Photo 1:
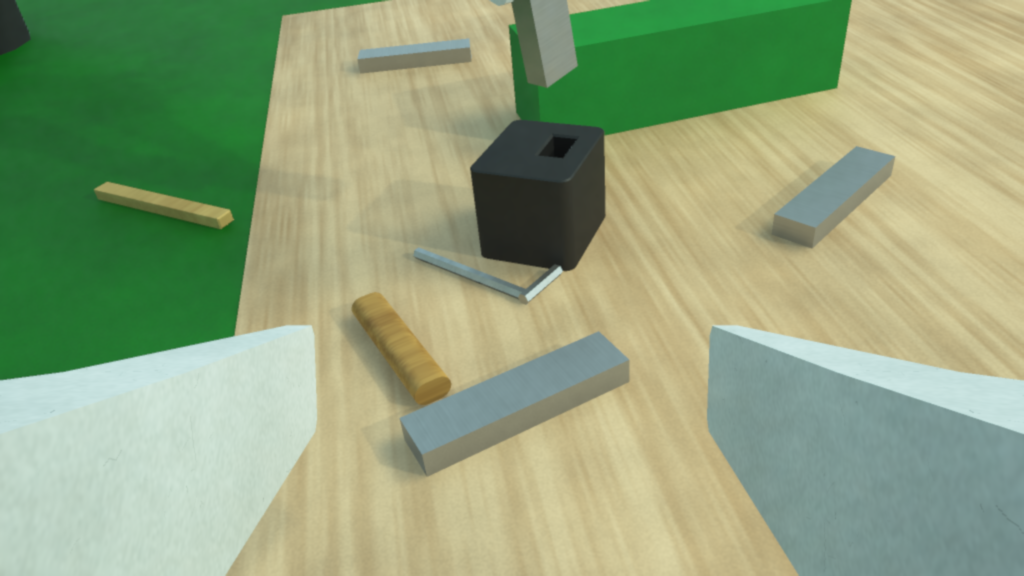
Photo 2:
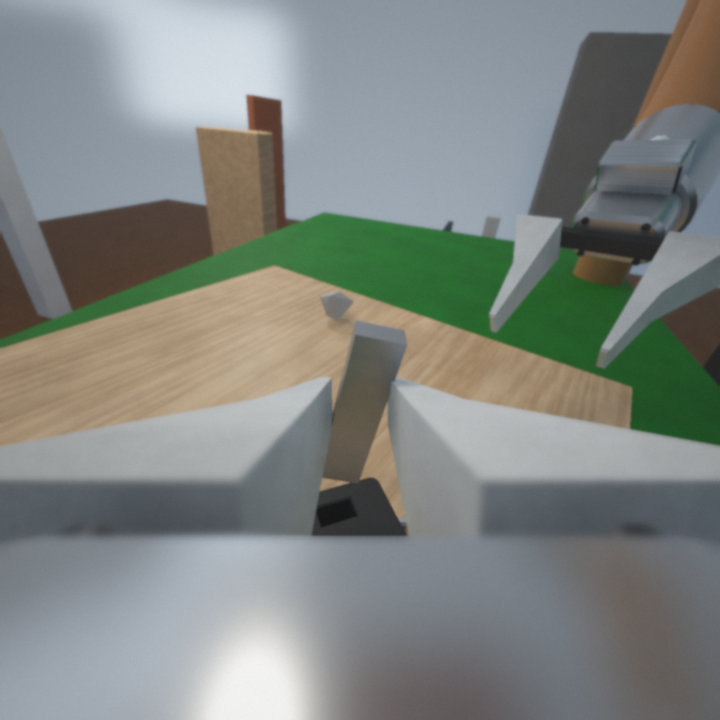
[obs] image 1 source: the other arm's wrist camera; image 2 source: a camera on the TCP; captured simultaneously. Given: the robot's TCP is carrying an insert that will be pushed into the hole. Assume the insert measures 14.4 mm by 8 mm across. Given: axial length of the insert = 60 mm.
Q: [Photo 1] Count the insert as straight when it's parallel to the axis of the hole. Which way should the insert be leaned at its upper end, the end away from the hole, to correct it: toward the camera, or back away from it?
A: Back away from it
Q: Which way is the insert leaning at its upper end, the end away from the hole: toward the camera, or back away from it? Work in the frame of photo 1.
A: Toward the camera
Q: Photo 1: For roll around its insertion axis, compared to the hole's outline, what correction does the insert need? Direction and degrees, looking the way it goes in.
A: Counterclockwise 21.8°
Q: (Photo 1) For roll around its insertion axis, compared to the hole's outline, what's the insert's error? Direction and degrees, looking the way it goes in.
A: Clockwise 21.8°
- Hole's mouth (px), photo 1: (557,145)
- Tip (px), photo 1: (552,74)
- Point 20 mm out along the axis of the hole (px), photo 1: (554,87)
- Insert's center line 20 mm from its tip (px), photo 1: (541,12)
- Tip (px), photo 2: (339,471)
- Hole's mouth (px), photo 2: (336,511)
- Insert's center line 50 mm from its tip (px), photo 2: (372,361)
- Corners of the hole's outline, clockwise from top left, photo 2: (315,507), (350,497), (357,514), (321,526)
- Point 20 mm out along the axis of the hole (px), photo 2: (338,478)
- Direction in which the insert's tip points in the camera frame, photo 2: [-0.22, 0.81, 0.55]
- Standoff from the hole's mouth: 24.1 mm
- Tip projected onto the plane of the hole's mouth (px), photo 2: (336,511)
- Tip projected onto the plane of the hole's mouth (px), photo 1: (556,145)
